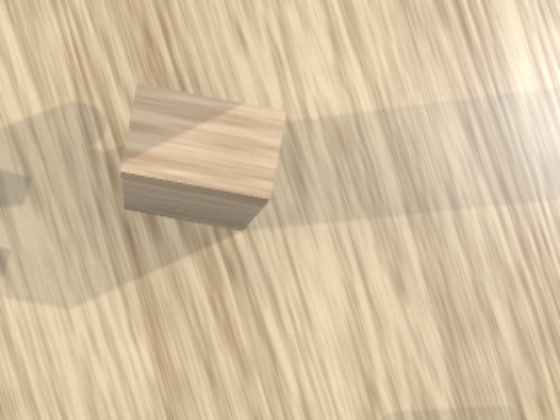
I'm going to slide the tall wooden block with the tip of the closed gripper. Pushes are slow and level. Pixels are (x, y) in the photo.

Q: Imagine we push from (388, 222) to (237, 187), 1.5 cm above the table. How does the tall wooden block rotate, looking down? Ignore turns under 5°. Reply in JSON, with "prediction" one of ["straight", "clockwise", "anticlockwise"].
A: {"prediction": "straight"}
